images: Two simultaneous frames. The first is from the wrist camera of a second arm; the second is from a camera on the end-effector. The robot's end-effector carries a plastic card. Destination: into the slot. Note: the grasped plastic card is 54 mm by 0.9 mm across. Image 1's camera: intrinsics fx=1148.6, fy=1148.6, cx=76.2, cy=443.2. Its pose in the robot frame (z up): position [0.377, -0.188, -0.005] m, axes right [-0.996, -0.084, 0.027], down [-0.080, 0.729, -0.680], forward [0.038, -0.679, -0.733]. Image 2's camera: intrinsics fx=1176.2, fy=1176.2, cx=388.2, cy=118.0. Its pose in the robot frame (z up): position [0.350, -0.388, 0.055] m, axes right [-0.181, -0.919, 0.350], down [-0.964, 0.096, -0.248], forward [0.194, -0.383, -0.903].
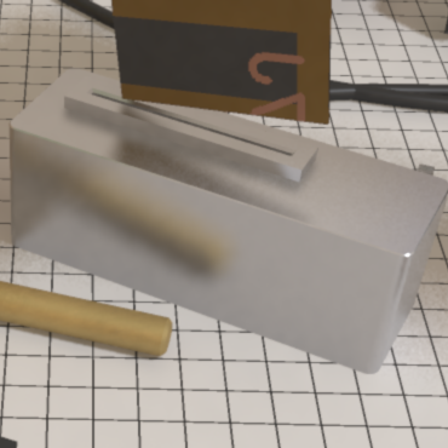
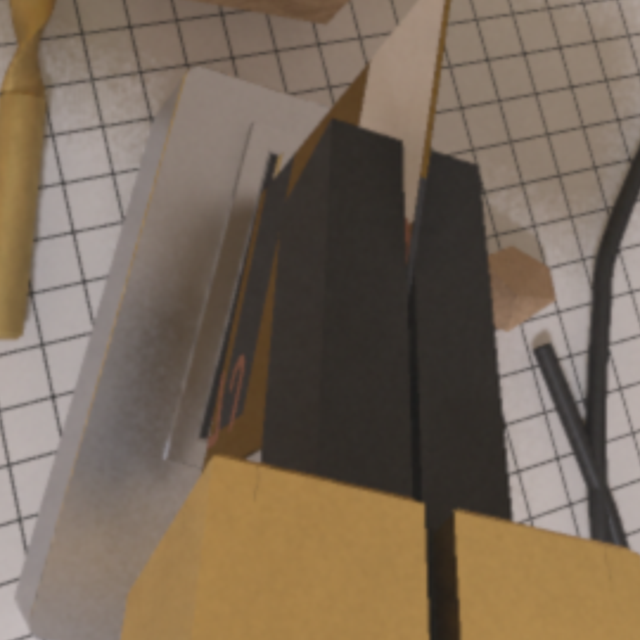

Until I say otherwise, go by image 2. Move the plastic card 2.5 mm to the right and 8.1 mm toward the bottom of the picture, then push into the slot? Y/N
No. That move goes the wrong way. Swing the plastic card's back end 10° toward the bottom of the picture, pivoting on its tip. Shift the plastic card 2.5 mm to the right and 8.1 mm toward the top of the picture. Then guide it straight in.
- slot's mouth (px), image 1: (188, 121)
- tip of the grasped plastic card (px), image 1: (221, 110)
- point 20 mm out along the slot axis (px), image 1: (196, 46)
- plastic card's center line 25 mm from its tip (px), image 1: (216, 9)
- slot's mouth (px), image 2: (241, 289)
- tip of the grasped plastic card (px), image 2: (233, 330)
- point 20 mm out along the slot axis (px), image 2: (269, 276)
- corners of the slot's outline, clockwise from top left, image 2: (271, 155), (278, 157), (209, 435), (200, 433)
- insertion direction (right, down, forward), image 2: [-0.35, 0.25, 0.90]
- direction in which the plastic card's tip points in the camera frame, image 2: [-0.38, 0.41, 0.83]
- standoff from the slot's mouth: 5.8 mm
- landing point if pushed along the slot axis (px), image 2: (226, 333)
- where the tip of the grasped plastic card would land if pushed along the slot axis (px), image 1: (218, 132)

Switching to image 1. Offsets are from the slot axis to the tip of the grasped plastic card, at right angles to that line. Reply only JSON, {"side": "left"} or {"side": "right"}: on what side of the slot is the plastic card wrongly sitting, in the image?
{"side": "right"}
